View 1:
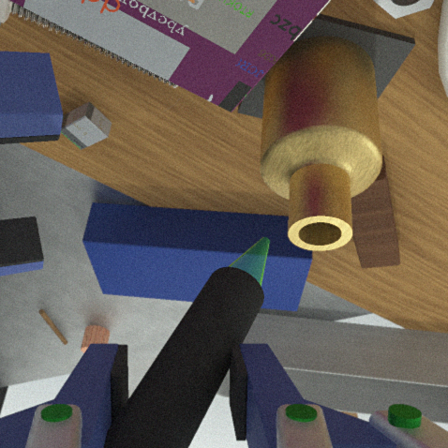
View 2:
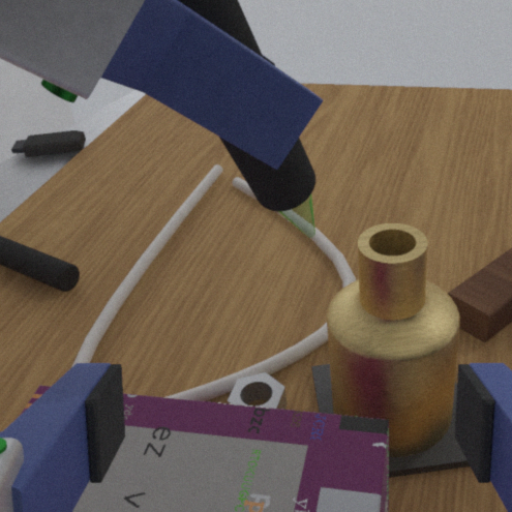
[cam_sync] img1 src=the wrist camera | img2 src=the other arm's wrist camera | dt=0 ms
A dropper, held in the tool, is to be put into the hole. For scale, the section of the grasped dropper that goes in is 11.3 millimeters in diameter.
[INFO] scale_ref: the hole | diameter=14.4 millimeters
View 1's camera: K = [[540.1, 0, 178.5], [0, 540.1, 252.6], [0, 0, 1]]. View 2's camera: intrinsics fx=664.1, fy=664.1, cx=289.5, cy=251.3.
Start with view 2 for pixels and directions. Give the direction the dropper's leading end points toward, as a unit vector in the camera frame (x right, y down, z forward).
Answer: [0.29, 0.47, 0.83]
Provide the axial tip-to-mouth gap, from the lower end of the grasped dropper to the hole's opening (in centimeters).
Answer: 2.54
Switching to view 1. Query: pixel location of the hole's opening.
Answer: (319, 234)
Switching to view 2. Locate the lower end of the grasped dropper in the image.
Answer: (311, 234)
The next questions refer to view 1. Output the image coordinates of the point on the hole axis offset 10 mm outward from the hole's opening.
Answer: (320, 259)
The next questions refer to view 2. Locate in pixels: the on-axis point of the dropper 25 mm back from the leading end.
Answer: (281, 177)
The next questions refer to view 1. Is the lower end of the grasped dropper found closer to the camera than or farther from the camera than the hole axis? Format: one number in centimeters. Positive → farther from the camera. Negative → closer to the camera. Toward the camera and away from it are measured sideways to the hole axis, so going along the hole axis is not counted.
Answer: -3.47
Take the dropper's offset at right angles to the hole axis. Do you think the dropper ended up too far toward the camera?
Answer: Yes
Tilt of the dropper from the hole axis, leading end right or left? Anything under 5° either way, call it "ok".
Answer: Right
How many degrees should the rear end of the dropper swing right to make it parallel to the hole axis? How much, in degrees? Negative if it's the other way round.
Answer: 15
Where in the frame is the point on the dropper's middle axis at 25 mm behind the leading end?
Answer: (231, 297)
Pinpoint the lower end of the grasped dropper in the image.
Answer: (265, 240)
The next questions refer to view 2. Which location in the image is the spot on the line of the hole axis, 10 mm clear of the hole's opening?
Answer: (392, 214)
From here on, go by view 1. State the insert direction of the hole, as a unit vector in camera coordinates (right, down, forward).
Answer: [0.13, -0.85, 0.51]
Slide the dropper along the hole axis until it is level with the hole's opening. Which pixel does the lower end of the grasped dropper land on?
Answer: (269, 167)
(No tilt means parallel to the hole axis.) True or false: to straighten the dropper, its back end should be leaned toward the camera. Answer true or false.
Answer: false
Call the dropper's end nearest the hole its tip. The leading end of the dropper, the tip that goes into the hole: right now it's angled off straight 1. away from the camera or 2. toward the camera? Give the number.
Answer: 1
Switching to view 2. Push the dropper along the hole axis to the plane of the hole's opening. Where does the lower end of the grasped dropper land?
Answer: (317, 310)
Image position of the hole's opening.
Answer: (392, 242)
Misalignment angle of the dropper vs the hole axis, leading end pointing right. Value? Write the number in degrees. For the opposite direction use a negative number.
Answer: 11
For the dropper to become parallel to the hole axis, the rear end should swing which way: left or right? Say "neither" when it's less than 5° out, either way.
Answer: Right
